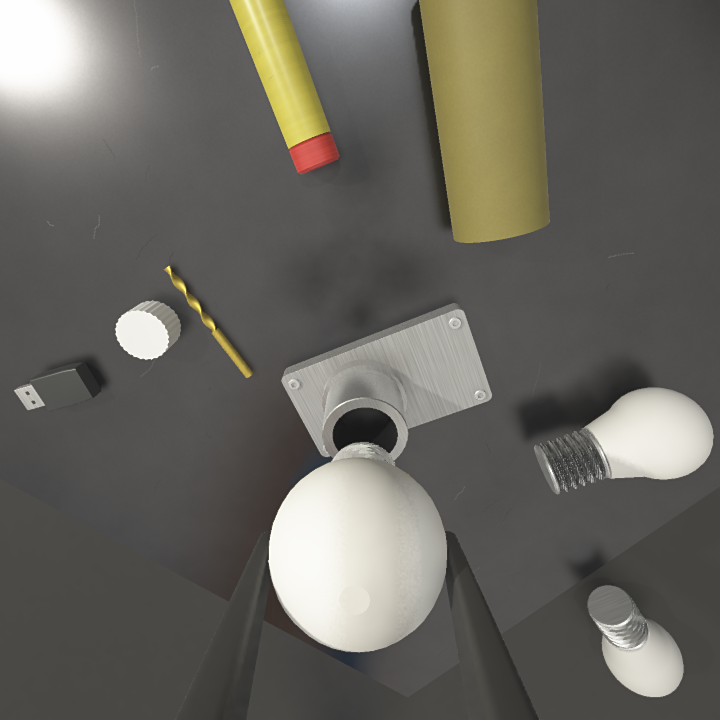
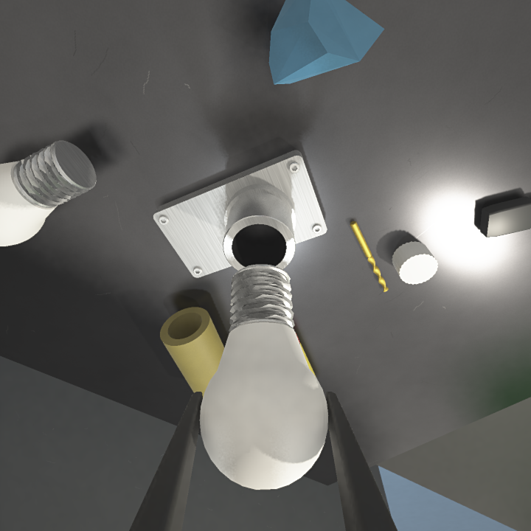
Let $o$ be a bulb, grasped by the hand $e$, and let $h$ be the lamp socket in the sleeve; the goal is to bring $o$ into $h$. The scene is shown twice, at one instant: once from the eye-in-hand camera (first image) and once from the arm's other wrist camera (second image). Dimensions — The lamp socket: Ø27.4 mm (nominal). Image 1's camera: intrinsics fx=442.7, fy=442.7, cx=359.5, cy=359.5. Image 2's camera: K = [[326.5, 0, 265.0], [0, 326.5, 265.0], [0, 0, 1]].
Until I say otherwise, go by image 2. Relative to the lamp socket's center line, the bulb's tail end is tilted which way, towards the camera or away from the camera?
away
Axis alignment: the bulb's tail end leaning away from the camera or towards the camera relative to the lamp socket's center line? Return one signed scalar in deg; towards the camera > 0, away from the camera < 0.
-20
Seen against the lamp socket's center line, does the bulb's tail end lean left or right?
right
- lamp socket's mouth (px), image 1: (365, 435)
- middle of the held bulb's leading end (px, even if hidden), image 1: (362, 475)
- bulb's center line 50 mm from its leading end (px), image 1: (358, 540)
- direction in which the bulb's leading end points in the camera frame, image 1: [0.03, -0.07, 1.00]
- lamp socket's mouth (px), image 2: (259, 248)
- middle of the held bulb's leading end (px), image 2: (260, 279)
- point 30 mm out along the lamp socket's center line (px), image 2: (258, 286)
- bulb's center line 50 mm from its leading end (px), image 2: (263, 402)
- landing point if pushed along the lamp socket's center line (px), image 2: (261, 248)
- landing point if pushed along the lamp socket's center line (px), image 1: (362, 436)
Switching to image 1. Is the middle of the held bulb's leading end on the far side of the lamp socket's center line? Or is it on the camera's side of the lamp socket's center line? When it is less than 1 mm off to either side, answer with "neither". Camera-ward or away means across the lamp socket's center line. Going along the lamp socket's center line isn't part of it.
neither
